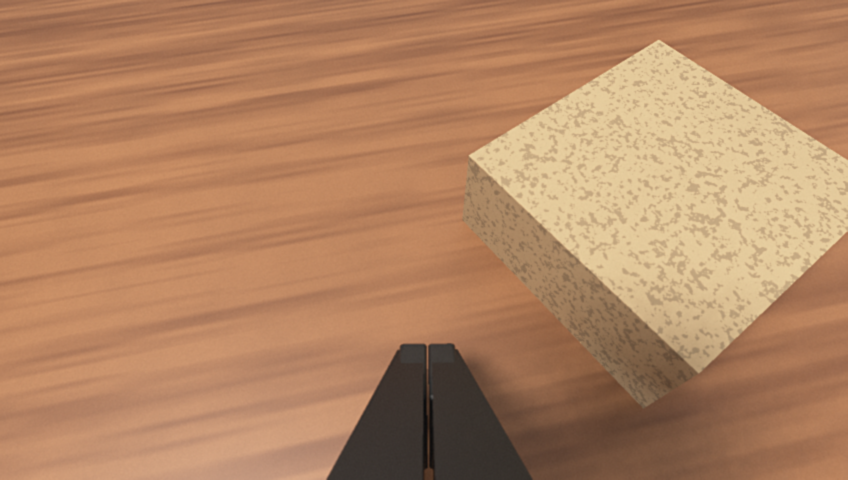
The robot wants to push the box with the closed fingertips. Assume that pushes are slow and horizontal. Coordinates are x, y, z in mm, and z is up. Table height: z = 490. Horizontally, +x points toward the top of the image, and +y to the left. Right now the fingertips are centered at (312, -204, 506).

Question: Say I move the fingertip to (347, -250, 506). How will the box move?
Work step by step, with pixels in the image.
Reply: The push goes from (427, 377) to (595, 250).
In the image, it goes mostly right.
The center of mass is at (651, 206).
The push's line passes through the center of mass.
Pushing right, through the center of mass, slides it with almost no turn.
Answer: It slides along with almost no turn.
